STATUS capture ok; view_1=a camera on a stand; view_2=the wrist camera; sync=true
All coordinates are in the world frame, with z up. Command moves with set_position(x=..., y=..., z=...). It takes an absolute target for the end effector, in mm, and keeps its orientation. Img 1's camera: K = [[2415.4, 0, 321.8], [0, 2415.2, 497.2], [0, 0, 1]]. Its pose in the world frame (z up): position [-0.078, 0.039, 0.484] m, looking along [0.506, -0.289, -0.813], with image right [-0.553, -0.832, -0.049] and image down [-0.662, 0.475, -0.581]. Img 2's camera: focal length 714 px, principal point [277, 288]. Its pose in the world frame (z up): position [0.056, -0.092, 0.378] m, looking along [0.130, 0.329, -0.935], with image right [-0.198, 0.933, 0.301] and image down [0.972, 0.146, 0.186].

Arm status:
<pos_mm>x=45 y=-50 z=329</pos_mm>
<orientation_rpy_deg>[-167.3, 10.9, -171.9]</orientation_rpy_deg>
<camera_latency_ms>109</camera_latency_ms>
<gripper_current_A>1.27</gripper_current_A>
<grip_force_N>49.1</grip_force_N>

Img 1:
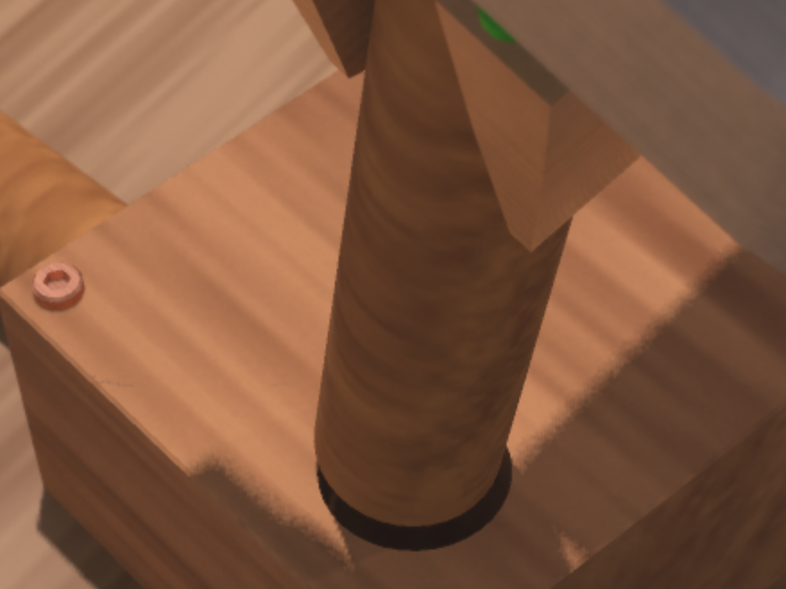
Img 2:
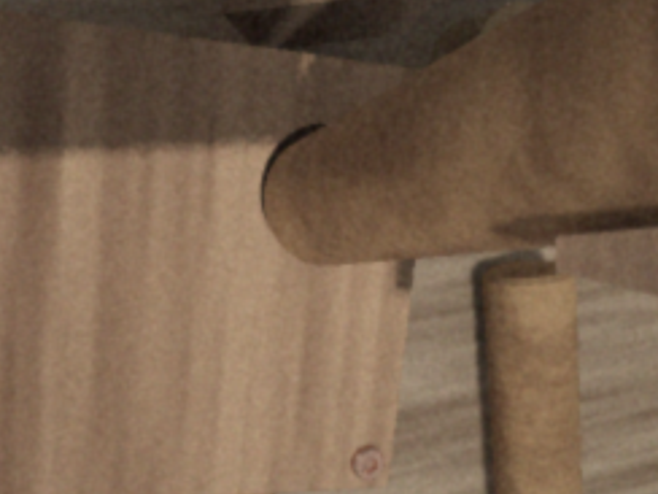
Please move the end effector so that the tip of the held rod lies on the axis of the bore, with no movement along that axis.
set_position(x=43, y=-50, z=329)
